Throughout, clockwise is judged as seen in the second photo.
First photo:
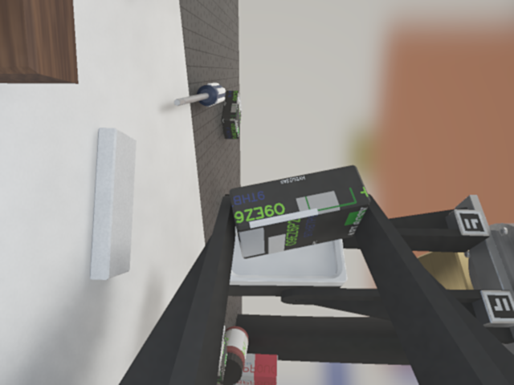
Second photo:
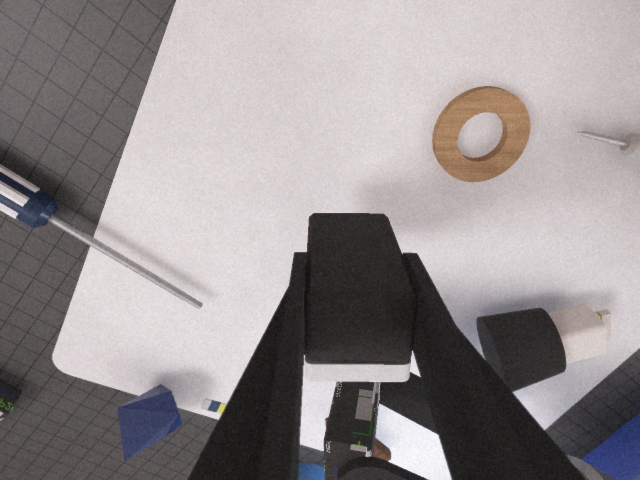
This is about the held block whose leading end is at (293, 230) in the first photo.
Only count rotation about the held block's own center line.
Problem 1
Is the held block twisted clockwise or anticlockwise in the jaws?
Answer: Clockwise
